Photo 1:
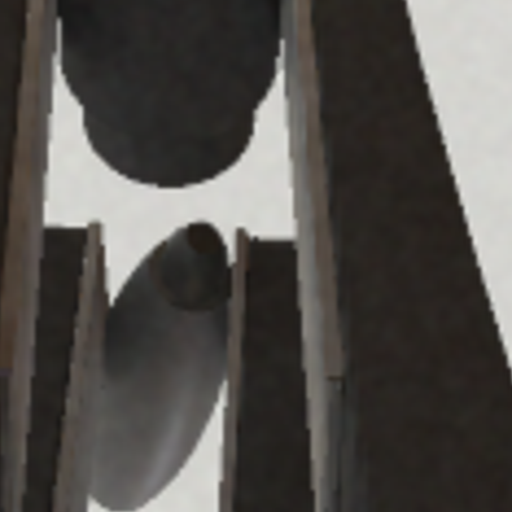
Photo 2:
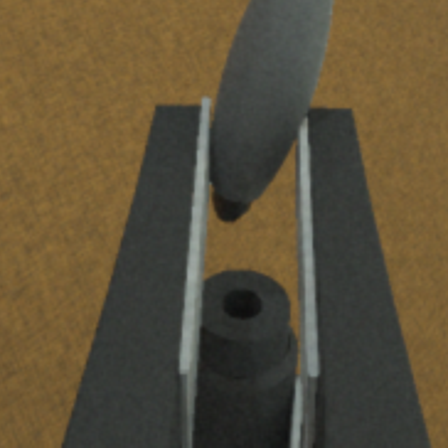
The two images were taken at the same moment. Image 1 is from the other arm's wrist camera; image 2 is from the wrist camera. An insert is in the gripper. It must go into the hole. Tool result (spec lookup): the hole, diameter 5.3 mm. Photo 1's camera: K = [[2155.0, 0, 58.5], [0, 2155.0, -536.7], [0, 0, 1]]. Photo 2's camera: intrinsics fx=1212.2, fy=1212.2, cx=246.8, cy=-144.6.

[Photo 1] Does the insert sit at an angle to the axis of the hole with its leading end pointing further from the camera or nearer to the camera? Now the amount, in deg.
2° nearer
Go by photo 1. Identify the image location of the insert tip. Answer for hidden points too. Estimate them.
x=203, y=237
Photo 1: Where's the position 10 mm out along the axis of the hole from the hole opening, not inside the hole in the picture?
x=168, y=202
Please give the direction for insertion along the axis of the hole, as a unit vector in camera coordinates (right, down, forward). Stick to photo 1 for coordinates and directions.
[-0.03, -0.82, -0.56]
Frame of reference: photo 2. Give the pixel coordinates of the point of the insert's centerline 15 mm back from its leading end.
x=258, y=114
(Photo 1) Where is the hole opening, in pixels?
x=168, y=115
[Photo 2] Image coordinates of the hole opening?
x=241, y=303
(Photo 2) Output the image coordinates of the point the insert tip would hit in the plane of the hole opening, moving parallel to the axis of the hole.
x=220, y=302
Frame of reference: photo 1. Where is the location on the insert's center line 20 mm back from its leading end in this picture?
x=153, y=378
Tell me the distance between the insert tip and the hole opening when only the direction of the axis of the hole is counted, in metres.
0.0138
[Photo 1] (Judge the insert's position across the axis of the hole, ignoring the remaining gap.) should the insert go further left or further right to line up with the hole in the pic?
further left
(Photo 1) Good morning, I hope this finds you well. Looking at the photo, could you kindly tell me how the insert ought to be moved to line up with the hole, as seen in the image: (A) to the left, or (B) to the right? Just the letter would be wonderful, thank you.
A
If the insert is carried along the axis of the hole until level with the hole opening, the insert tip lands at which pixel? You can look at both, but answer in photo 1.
x=205, y=118
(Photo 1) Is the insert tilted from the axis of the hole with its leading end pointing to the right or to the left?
Right
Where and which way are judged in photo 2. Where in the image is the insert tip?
x=226, y=215
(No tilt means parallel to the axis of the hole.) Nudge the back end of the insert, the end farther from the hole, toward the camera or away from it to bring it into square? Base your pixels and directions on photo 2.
Toward the camera
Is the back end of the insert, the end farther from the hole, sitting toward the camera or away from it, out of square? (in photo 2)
Away from it
